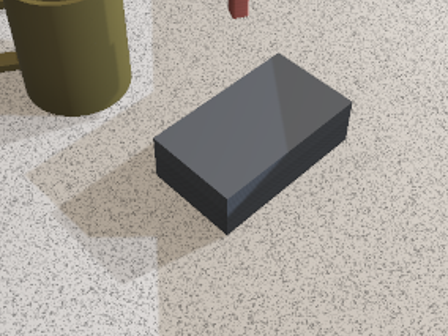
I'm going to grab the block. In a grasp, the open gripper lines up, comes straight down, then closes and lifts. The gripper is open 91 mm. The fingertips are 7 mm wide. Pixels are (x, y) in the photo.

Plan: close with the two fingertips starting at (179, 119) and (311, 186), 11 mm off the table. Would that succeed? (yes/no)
yes
